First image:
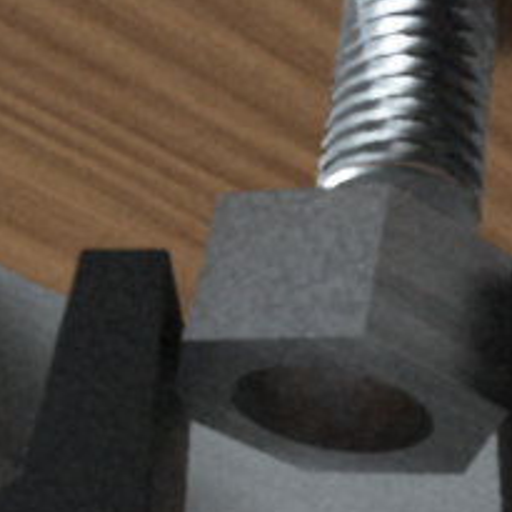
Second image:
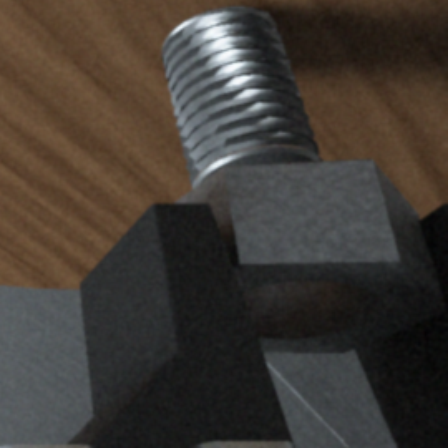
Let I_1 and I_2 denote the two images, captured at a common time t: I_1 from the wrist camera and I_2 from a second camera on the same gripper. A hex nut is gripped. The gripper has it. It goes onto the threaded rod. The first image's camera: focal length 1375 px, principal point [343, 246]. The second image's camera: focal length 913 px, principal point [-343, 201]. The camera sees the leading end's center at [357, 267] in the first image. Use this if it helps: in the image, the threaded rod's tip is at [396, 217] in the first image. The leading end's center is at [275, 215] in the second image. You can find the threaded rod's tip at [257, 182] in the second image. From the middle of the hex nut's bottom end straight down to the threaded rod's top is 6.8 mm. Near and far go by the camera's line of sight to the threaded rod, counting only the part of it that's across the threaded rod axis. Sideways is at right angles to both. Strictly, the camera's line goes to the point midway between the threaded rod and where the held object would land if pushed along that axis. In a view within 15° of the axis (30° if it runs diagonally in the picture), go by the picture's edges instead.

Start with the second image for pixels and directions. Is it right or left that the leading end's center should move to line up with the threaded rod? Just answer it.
Left
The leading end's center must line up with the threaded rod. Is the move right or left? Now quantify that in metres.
Left, 0.0007 m
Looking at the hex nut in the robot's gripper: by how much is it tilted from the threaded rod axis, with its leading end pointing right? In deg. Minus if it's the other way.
3.6
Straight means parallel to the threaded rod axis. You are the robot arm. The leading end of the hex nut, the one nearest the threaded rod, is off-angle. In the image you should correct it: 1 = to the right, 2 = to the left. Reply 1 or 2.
2
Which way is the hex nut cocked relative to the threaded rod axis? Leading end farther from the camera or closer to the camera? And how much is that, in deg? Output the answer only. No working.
Closer, 0.6°
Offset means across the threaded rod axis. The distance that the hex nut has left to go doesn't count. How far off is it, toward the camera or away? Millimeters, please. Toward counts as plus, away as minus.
+4.4 mm
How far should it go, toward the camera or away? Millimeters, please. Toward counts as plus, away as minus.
-4.4 mm
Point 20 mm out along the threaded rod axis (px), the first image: [364, 484]
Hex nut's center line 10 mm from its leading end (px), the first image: [331, 408]
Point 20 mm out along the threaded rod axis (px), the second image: [308, 360]
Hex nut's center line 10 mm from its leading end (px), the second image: [294, 309]
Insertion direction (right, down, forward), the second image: [0.12, -0.84, 0.54]
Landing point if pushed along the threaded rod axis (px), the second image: [259, 158]
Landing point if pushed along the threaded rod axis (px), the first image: [369, 181]
